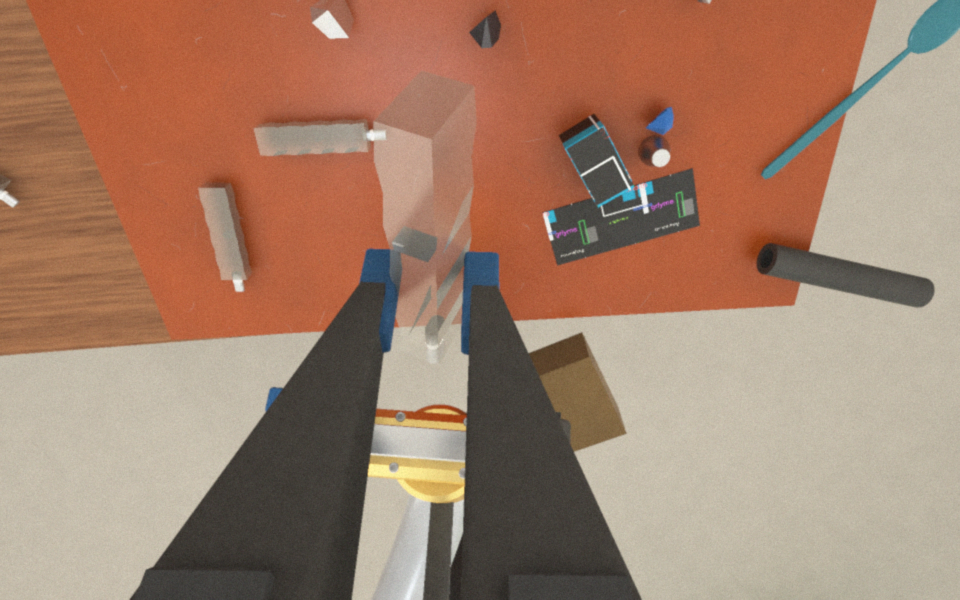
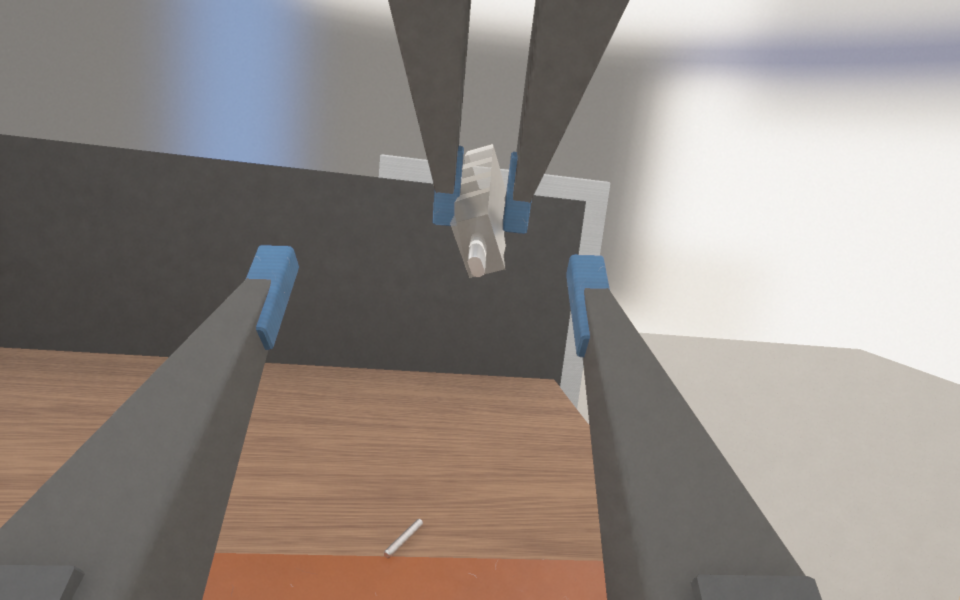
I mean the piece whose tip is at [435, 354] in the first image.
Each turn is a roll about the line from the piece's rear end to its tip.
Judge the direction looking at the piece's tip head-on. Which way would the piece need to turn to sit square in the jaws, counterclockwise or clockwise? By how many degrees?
22 degrees clockwise
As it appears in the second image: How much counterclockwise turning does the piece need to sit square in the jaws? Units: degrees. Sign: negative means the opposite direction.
-22
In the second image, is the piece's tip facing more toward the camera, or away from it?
toward
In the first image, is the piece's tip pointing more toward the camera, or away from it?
away
